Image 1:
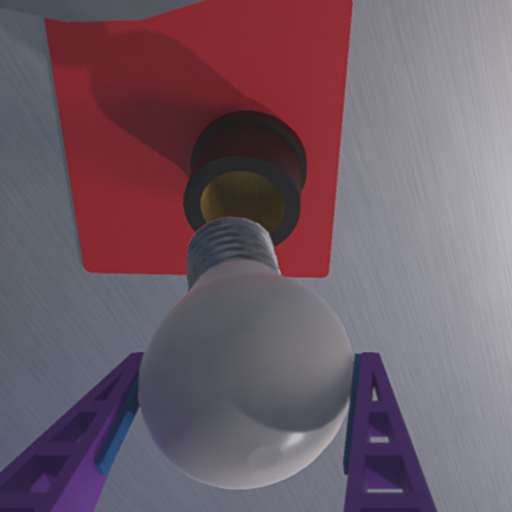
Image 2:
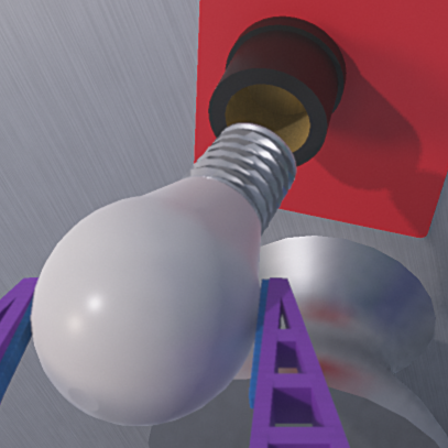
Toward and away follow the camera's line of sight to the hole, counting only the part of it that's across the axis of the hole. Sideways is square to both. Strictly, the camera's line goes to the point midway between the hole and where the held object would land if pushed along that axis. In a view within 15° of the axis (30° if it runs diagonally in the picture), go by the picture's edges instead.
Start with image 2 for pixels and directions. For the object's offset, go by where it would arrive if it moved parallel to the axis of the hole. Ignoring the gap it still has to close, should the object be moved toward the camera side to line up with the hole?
No

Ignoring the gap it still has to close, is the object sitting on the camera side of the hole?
Yes

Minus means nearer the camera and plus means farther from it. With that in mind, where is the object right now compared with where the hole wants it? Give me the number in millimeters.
-2.8 mm

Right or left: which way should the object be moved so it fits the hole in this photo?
left

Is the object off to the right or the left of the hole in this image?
The right

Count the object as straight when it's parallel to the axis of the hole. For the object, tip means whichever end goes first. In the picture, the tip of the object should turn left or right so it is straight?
left

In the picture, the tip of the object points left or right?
right

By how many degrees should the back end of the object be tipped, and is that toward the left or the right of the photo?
10.1°, toward the right.

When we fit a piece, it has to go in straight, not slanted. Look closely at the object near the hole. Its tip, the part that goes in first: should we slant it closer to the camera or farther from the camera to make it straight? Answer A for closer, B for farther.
B

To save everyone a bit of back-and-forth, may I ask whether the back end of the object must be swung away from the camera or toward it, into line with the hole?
Toward

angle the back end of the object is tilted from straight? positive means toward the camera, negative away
-5.4°
